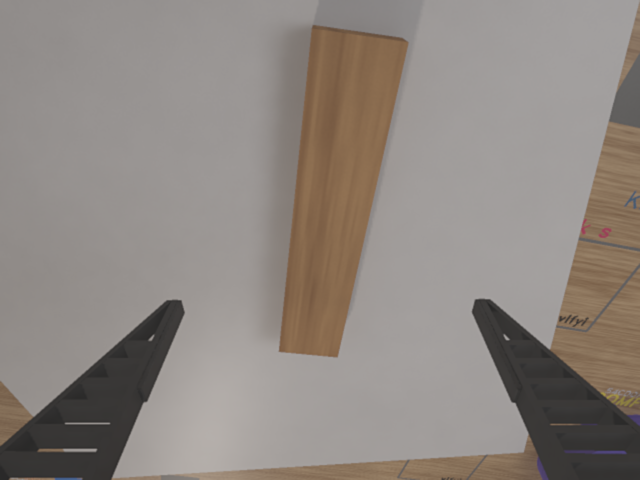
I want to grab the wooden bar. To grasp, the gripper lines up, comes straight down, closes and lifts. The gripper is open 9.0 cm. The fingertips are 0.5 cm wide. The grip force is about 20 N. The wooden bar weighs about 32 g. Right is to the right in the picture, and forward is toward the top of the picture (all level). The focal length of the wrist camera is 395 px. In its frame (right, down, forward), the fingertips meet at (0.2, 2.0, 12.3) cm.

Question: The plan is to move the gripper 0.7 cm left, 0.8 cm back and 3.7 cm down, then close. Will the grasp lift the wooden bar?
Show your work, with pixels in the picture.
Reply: Open fingertips: (198, 258) and (422, 257)
Their height above the table: 1.8 cm
Way in: clear.
Between the pads: nothing. They close 0.6 cm short of it.
Answer: No

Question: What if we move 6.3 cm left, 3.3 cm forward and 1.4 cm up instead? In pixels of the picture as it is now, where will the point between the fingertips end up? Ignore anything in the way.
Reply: (64, 241)
